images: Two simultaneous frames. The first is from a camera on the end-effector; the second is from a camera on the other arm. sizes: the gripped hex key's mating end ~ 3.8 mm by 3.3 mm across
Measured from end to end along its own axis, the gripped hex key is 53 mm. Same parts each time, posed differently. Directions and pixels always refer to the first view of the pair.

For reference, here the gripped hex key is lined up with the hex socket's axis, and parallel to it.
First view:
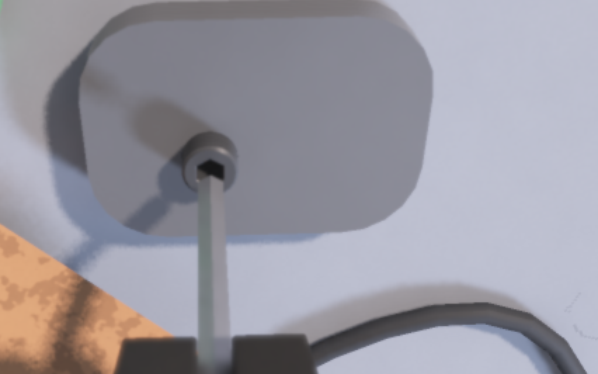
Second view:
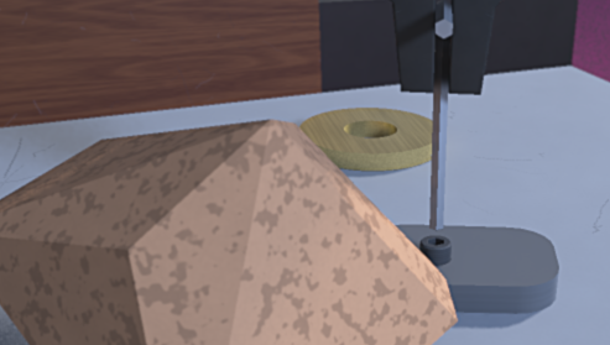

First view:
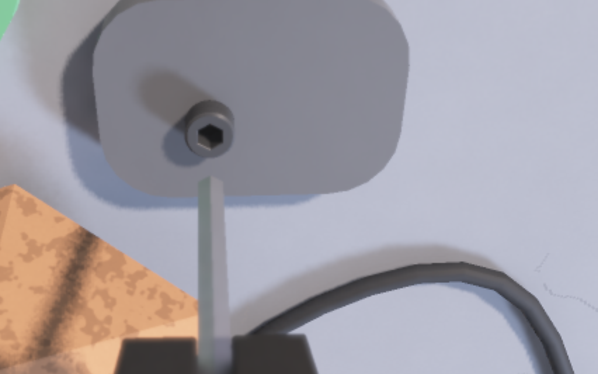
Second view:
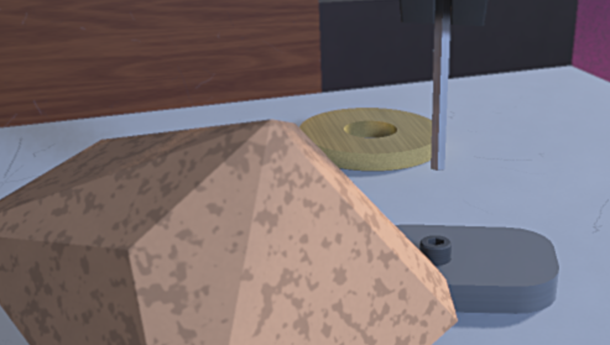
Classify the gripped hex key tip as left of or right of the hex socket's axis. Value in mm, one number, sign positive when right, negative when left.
-0.1
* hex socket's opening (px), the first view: (209, 136)
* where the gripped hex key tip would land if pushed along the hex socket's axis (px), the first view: (208, 125)
